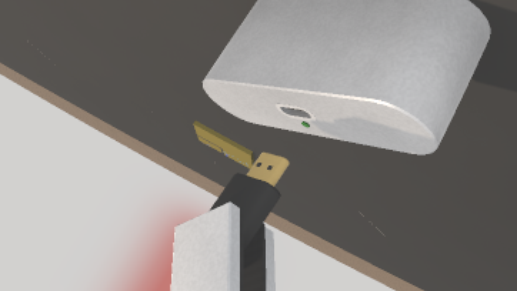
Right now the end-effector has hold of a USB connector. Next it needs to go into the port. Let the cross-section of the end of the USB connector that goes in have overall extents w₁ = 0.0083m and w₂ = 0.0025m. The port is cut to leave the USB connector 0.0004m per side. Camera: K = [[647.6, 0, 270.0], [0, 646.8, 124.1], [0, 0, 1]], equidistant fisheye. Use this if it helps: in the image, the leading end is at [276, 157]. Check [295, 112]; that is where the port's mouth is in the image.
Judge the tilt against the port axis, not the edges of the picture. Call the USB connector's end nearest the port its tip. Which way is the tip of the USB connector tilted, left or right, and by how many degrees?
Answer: Right, 3 degrees
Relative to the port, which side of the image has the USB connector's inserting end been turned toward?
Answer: Right
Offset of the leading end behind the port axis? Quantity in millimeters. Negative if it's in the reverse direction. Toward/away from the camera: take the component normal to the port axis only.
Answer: -1
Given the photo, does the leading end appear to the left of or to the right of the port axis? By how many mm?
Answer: Right, 1 mm
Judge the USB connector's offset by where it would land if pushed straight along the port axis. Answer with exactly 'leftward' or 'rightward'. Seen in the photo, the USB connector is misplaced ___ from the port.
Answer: rightward
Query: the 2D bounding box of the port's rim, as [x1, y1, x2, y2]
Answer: [280, 106, 311, 118]
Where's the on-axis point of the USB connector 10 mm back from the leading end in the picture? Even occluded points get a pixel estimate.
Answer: [250, 195]
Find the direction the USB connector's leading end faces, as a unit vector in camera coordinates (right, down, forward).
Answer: [0.54, -0.78, 0.32]
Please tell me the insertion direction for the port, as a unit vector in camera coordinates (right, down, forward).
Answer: [0.50, -0.81, 0.30]
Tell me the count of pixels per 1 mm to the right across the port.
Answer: 4.5
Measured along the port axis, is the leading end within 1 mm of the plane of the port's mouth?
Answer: No
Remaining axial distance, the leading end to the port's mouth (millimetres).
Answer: 11 mm
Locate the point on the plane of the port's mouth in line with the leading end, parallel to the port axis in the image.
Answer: [301, 114]
